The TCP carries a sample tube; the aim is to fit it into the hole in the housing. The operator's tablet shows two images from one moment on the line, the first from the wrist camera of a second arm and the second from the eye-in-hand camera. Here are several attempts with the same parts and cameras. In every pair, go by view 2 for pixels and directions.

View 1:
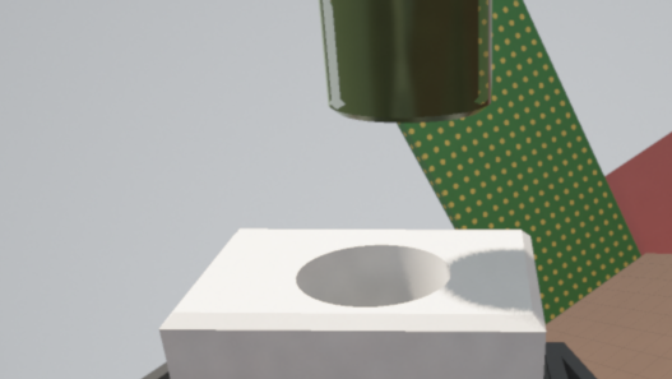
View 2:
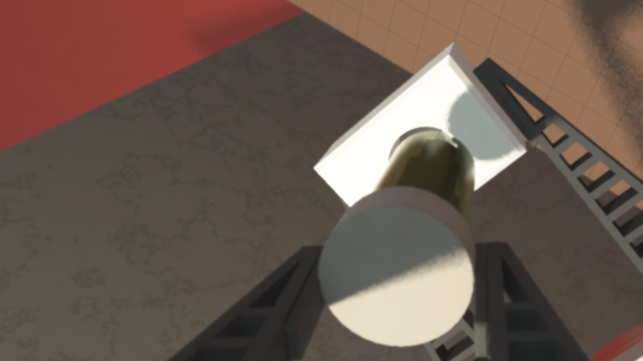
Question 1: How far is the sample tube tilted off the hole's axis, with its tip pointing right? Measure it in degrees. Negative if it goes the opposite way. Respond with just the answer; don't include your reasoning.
1.4
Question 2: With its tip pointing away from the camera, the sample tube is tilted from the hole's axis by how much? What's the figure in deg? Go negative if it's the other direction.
0.4
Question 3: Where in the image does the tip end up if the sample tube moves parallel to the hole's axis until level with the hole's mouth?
(439, 147)
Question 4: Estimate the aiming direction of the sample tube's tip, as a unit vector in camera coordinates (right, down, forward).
[0.03, -0.39, 0.92]
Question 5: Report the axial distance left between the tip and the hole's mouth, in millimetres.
27 mm

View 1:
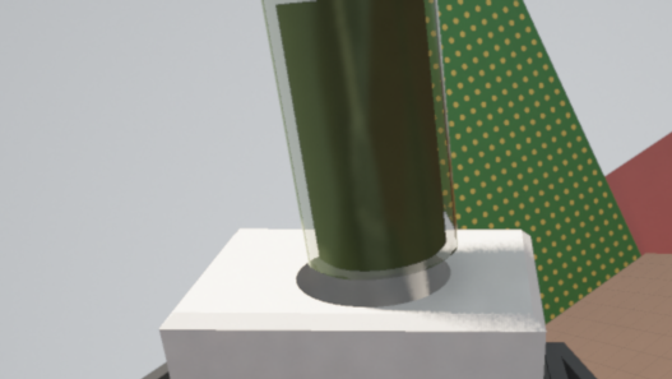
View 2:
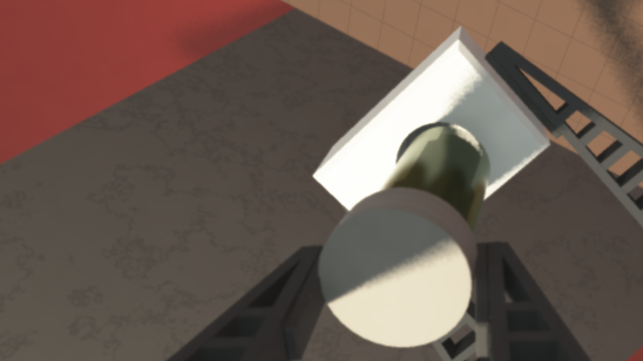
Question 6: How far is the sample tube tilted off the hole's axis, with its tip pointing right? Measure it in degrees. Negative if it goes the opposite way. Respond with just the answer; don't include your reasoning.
6.1
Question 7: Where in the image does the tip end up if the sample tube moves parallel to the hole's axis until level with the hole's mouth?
(448, 164)
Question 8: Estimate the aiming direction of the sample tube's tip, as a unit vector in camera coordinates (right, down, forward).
[0.10, -0.41, 0.90]
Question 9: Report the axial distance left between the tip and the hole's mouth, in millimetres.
4 mm

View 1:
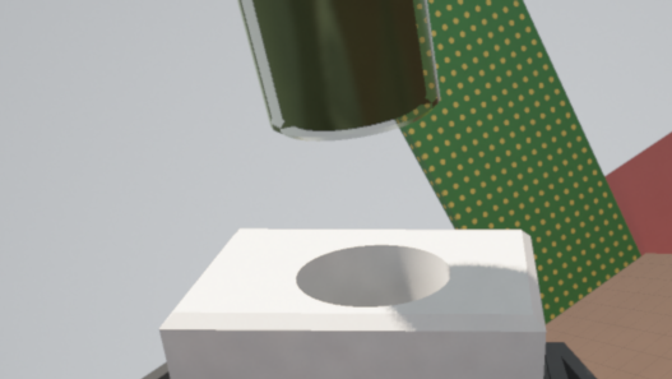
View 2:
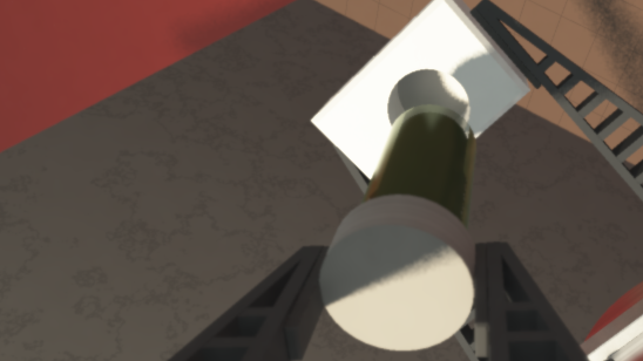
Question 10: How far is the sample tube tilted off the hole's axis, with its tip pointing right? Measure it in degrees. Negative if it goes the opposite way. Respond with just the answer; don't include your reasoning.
2.5
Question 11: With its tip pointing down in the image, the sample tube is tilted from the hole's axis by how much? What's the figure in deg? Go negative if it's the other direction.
-7.2
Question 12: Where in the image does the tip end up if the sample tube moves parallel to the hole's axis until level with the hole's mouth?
(437, 121)
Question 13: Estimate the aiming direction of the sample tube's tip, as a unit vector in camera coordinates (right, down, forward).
[0.04, -0.53, 0.85]
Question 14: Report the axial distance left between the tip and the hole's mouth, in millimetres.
27 mm

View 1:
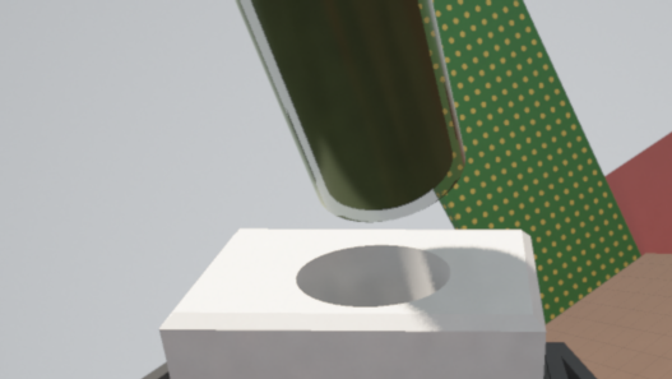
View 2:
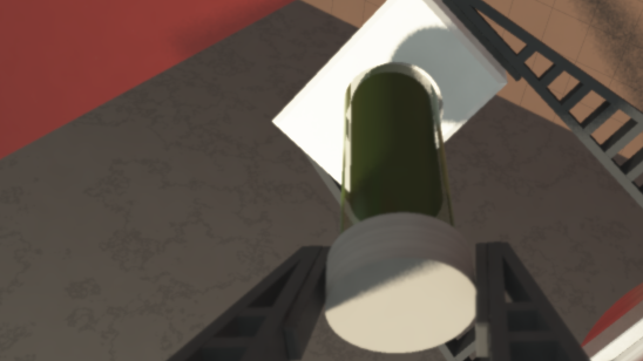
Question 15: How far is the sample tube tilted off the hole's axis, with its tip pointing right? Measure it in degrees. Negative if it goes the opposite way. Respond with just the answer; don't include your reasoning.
-6.8
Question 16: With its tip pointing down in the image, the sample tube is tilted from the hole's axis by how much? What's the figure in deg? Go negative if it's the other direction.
-21.9
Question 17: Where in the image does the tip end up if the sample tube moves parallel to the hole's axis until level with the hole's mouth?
(397, 90)
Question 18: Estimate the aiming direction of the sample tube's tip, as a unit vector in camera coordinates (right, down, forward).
[-0.13, -0.72, 0.68]
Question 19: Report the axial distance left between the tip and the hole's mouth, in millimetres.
16 mm

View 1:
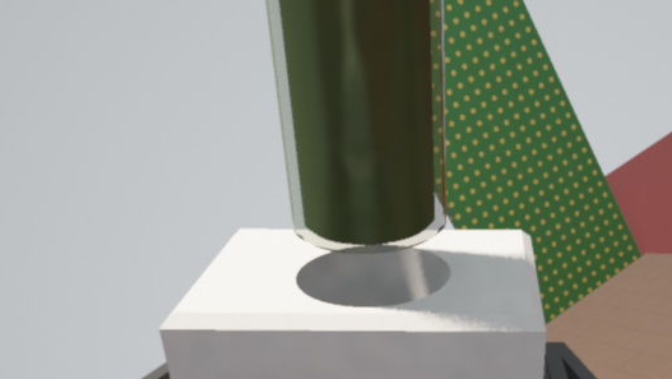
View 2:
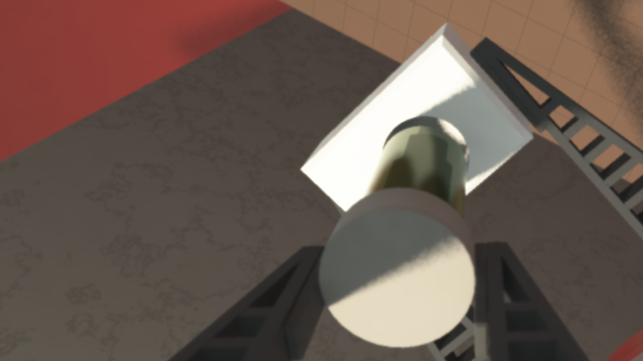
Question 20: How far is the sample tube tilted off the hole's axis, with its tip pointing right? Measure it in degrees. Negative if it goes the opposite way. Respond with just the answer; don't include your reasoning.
0.0
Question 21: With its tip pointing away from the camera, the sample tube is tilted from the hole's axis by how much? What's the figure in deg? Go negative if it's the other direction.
0.0
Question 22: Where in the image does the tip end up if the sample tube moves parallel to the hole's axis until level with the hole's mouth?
(425, 159)
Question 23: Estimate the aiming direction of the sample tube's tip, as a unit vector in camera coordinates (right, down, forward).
[-0.01, -0.42, 0.91]
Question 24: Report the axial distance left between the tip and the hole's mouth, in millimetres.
8 mm
